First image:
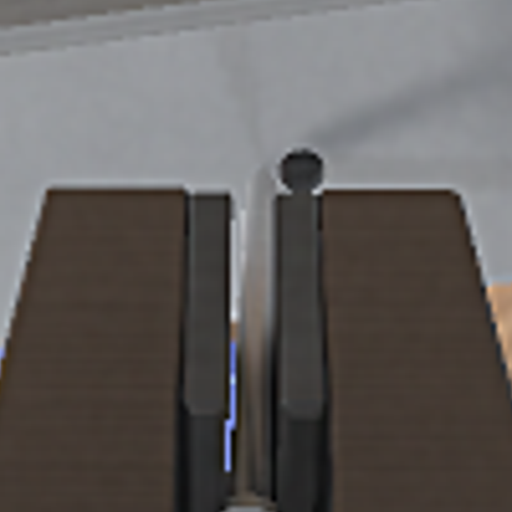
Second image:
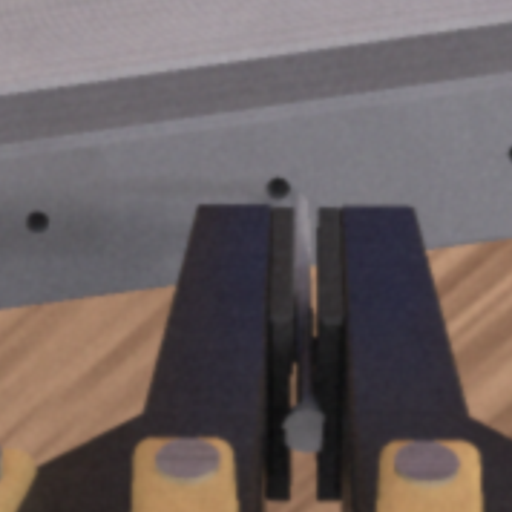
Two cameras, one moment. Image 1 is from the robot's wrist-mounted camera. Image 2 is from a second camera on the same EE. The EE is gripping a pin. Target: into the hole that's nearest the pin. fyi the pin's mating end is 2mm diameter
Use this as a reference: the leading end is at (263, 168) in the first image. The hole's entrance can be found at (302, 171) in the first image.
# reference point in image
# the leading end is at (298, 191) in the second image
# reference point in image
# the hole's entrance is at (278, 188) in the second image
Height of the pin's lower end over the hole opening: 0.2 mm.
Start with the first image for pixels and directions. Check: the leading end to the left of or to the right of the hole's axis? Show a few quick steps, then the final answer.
Leading end at (263, 168), hole at (302, 171)
Gap along the axis ≈ 0.2 mm
Pushed straight in, it lands at (263, 167)
Its miss has a component of 38.5 px left
Scale that way ≈ 17.38 px/mm
Offset = 38.5 / 17.38 = 2.2 mm
Final answer: left

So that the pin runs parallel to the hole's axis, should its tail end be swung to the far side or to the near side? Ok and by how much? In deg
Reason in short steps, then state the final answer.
Leading end at (263, 168)
30 mm back along its center line: (252, 422)
If it were straight, that would be at (260, 437)
The difference has a component of 15.3 px to the near side
At about 18.84 px/mm, that's 15.3 / 18.84 = 0.8 mm
Its tail end leans asin(0.8 / 30) = 2° that way, so its leading end points to the far side
Final answer: 2° to the far side

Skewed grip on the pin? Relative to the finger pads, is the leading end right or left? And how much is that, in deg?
1° right

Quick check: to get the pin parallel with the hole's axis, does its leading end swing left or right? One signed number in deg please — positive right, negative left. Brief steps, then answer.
Leading end at (263, 168)
30 mm back along its center line: (252, 422)
If it were straight, that would be at (260, 437)
The difference has a component of 7.9 px left
At about 20.78 px/mm, that's 7.9 / 20.78 = 0.4 mm
Its tail end leans asin(0.4 / 30) = 1° that way, so its leading end points right
Final answer: -1

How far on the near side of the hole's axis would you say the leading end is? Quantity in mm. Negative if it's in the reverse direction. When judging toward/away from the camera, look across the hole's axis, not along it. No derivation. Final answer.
0.2
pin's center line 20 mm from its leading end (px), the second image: (302, 291)
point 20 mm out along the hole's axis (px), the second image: (276, 283)
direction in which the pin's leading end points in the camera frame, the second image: [-0.02, -0.30, 0.95]
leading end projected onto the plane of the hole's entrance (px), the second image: (298, 190)
